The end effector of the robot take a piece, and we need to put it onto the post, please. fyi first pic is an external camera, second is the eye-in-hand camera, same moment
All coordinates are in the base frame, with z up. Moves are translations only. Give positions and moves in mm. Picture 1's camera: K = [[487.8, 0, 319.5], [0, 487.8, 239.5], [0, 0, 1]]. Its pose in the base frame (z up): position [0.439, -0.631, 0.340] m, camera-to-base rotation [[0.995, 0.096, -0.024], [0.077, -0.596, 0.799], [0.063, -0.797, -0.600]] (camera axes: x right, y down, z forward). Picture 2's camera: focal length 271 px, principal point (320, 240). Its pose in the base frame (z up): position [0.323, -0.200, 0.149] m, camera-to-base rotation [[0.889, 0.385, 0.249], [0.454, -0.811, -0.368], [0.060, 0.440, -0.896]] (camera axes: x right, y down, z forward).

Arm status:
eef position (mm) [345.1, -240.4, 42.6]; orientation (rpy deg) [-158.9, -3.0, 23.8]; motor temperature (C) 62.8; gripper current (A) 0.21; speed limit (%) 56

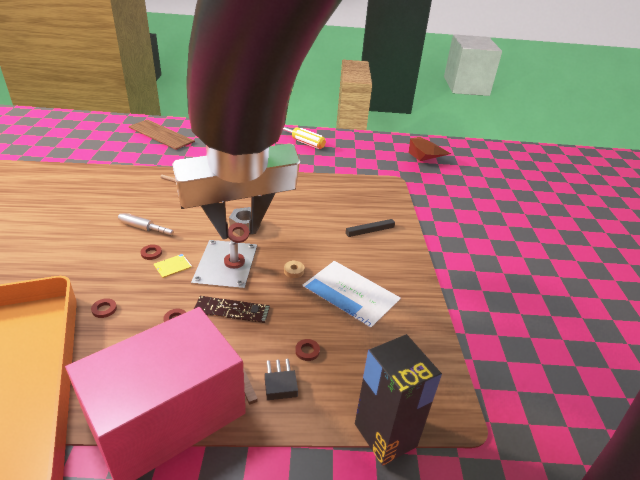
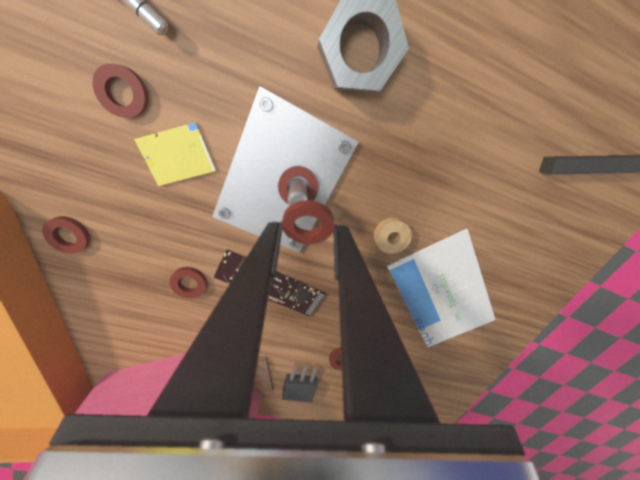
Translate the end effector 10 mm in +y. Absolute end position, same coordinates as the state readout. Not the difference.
[345.1, -230.4, 42.6]
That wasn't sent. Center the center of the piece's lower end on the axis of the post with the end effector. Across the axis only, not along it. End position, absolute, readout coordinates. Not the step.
[339.0, -238.6, 42.6]
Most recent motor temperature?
62.8 C
